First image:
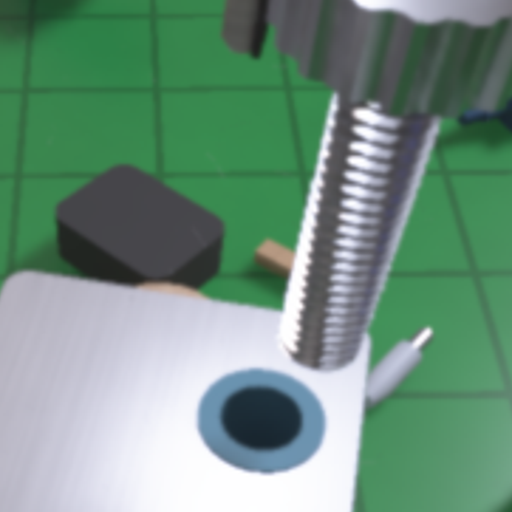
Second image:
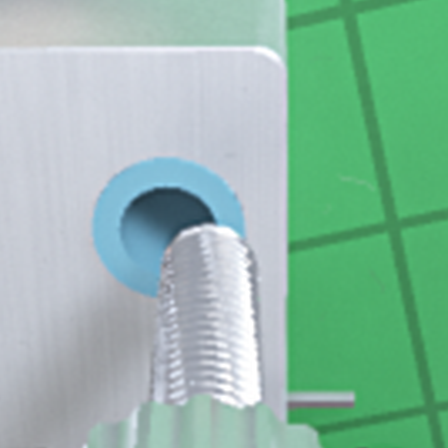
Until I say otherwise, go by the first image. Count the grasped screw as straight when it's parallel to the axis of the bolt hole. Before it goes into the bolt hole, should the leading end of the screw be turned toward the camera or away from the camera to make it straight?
toward

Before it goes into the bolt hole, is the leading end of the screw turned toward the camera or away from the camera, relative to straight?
away

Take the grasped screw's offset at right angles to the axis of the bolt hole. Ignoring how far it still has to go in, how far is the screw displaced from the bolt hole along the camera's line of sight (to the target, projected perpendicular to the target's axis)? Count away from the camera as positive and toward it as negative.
+4.1 mm

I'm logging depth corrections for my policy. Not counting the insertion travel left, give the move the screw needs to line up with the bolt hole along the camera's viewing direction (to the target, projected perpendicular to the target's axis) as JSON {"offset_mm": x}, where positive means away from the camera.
{"offset_mm": -4.1}

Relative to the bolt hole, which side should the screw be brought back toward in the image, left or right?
Left

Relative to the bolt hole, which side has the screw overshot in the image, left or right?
Right
